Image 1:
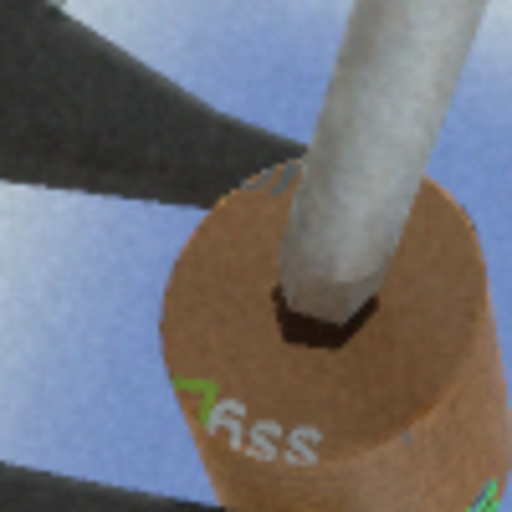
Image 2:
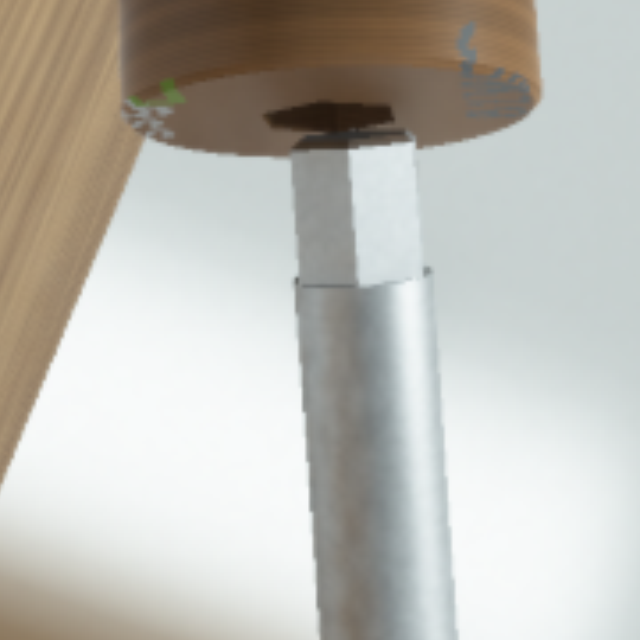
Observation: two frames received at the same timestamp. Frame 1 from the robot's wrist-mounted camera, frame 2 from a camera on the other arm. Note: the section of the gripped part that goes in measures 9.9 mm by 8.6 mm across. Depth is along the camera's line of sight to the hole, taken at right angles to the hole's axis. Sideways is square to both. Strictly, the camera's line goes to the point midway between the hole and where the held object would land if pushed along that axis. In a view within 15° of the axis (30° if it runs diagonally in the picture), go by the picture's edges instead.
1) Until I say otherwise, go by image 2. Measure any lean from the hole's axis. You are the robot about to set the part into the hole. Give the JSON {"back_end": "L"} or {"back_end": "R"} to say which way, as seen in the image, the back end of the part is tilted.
{"back_end": "R"}
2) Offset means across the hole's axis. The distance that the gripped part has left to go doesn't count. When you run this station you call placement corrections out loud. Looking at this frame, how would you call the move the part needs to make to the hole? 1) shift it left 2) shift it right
1
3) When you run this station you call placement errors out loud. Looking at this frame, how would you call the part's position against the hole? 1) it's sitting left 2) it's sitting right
2
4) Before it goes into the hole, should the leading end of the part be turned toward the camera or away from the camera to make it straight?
away
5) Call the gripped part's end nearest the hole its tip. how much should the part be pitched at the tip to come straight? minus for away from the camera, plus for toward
-16°
